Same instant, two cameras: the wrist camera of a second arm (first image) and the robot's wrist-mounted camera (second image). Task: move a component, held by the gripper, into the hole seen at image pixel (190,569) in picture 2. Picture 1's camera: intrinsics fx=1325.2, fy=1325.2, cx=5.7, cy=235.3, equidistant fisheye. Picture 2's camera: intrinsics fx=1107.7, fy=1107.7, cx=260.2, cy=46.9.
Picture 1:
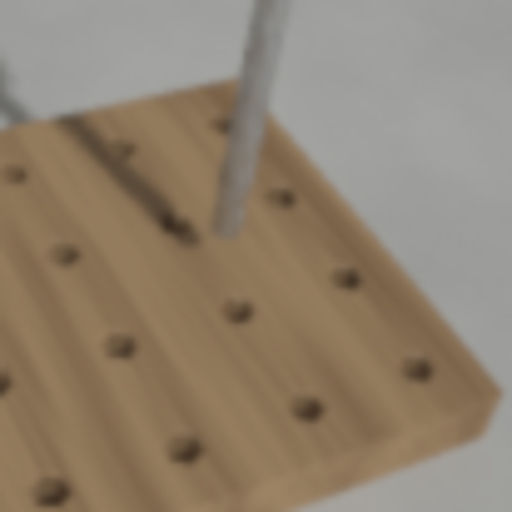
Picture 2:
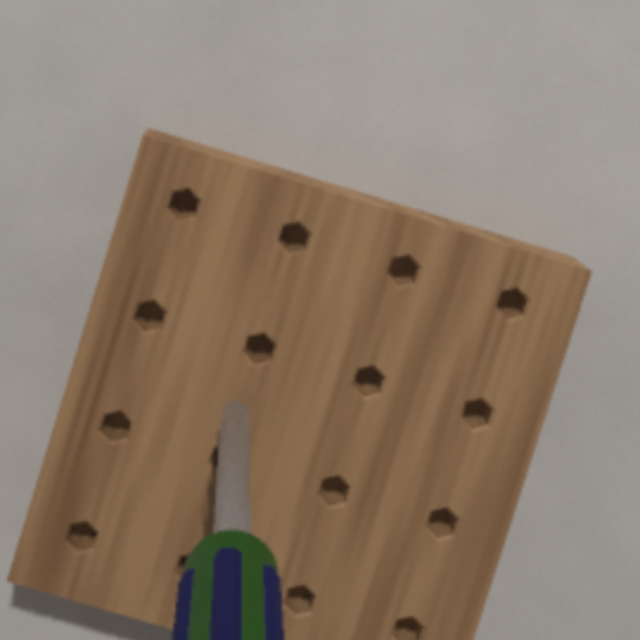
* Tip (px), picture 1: [224, 230]
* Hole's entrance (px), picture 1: [119, 146]
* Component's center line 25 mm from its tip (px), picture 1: [246, 129]
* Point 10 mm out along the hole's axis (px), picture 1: [124, 110]
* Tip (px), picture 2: [235, 412]
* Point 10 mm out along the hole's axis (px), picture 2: [188, 593]
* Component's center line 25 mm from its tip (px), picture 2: [234, 460]
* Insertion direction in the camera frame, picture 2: [-0.02, -0.04, 1.00]
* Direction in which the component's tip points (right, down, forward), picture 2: [-0.01, -0.03, 1.00]
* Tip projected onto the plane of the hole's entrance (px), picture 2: [235, 396]
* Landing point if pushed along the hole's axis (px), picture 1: [217, 266]
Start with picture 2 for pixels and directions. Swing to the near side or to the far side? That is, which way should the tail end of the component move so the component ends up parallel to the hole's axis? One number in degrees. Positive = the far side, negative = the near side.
+1
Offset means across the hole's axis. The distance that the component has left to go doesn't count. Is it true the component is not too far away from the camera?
Yes
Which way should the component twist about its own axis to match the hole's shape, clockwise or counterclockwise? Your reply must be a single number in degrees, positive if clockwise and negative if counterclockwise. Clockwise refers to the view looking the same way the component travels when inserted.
+12
